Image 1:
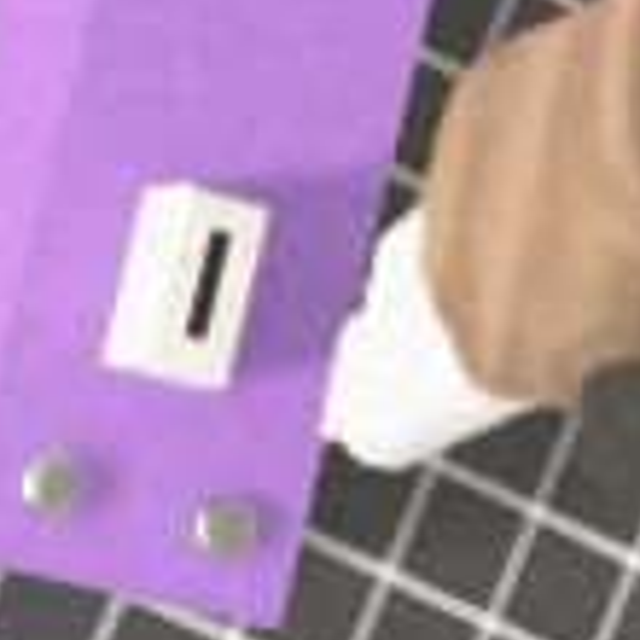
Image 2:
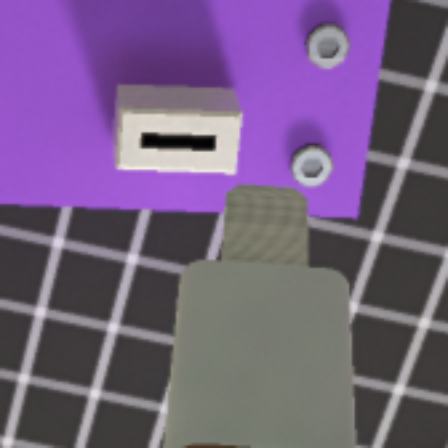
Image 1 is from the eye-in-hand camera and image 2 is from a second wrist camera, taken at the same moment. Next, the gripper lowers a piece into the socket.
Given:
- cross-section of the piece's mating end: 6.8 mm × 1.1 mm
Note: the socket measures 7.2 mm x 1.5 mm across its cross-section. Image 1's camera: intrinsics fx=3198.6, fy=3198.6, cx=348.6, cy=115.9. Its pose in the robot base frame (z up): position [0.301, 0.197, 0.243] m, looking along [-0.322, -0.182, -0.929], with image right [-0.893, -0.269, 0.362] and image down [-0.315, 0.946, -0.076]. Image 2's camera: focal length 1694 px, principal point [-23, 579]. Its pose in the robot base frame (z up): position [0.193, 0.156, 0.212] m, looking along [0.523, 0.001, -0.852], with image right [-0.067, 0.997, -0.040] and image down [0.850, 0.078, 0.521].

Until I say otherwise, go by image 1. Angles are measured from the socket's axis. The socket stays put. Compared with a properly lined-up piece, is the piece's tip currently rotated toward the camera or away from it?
The tip is rotated 8° away from the camera.

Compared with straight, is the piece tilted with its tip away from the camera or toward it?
It's tilted with its tip away from the camera.

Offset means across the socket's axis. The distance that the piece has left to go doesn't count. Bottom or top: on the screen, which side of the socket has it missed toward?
bottom

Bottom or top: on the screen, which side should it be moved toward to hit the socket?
top

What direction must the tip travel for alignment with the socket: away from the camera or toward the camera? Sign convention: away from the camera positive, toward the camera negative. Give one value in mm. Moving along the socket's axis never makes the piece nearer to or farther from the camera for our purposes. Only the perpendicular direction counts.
-0.5

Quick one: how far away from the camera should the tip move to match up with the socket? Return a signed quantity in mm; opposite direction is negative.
-0.5
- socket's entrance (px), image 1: [208, 284]
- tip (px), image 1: [337, 386]
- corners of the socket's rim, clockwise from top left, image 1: [211, 226], [233, 232], [206, 343], [183, 336]
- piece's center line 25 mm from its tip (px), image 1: [444, 318]
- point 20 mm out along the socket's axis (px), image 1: [320, 275]
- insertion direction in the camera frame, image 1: [-0.36, 0.08, 0.93]
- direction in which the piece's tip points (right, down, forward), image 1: [-0.22, 0.22, 0.95]
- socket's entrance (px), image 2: [178, 141]
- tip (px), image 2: [266, 189]
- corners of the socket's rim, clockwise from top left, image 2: [141, 132], [216, 135], [215, 151], [139, 148]
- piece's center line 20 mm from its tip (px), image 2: [262, 317]
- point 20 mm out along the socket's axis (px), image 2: [192, 211]
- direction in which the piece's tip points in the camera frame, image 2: [0.14, -0.66, 0.74]
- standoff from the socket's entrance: 20.5 mm
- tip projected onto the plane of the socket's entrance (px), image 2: [243, 119]
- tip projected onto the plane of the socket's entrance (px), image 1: [220, 385]
